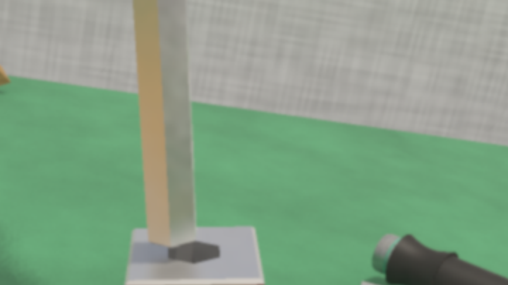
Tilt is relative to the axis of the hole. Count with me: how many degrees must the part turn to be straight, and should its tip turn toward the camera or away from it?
1.6 degrees, toward the camera.
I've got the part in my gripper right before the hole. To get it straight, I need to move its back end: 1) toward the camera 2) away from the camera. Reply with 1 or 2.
2
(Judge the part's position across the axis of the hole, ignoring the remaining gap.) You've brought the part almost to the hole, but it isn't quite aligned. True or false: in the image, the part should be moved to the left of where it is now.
False
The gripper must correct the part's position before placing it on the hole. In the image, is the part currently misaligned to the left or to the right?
To the left
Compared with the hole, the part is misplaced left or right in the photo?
Left
